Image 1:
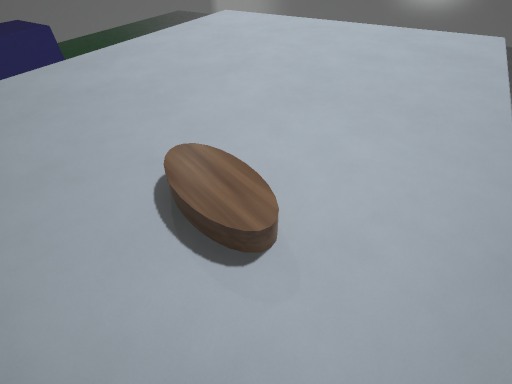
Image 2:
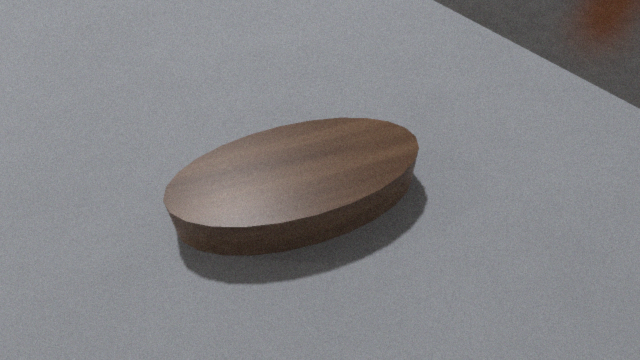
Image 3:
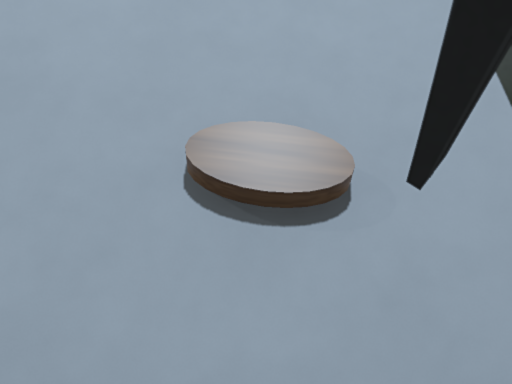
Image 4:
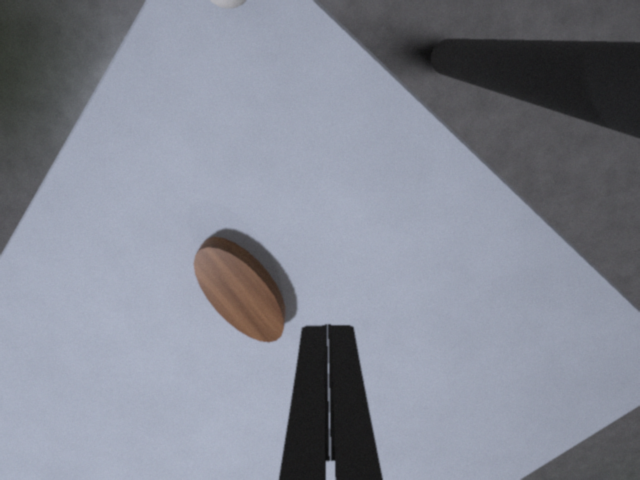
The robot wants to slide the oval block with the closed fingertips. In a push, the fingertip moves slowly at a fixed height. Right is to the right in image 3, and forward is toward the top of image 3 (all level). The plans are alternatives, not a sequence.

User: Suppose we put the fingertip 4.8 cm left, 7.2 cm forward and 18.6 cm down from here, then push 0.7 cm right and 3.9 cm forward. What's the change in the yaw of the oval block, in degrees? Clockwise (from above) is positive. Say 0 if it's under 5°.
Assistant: 0

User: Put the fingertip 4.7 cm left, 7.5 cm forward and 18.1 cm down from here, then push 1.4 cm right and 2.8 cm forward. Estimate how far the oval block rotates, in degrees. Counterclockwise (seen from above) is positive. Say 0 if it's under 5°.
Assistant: 21

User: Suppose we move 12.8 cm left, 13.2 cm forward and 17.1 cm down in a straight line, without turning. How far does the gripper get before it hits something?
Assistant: All the way

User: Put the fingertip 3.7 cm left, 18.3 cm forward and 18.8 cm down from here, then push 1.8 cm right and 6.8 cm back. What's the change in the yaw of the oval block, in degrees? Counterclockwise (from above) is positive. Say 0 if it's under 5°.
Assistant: -35

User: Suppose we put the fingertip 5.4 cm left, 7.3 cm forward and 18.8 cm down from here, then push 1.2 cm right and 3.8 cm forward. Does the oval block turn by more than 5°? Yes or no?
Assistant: No

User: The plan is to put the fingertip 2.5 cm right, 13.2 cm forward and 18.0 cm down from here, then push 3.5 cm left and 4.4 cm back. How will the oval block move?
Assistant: It slides, and turns clockwise by about 30° (seen from above).
